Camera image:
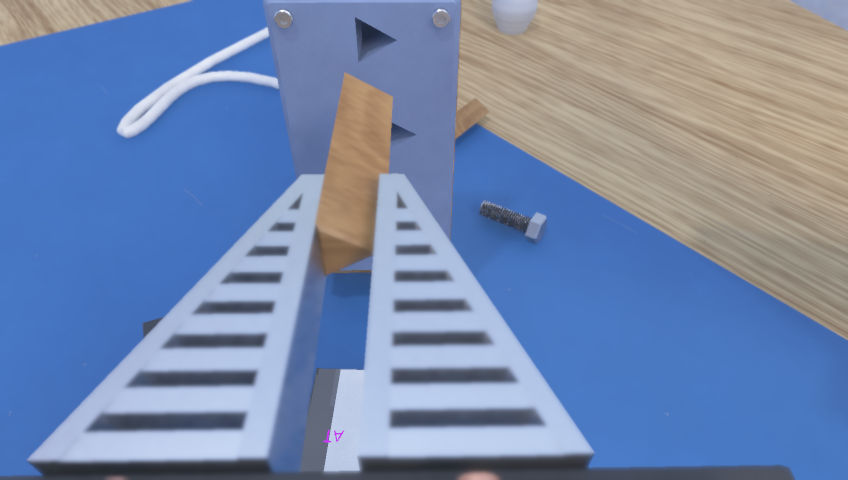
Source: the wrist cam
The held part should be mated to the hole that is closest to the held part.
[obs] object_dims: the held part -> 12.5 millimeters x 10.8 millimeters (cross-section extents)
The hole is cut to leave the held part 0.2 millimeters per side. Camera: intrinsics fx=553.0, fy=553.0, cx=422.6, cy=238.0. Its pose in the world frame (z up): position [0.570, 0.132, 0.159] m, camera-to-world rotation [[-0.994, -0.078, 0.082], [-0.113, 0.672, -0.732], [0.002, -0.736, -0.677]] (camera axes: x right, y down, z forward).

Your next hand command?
It's lined up and straight, so guide it straight in.
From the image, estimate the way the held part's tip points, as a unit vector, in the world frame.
[0.13, -0.99, 0.00]
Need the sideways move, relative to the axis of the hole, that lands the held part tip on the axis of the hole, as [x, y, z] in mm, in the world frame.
[0.0, 0.0, 0.0]
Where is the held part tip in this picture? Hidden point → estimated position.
[362, 95]
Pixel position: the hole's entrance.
[370, 40]
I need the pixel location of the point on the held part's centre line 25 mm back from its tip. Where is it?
[354, 155]
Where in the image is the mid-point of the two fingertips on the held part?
[355, 200]
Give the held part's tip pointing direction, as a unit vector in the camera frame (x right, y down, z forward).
[-0.01, -0.68, 0.74]
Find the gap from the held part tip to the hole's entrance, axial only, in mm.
31.8
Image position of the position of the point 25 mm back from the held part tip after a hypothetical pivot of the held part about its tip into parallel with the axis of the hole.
[354, 154]
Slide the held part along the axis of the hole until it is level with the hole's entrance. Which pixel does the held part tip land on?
[370, 40]
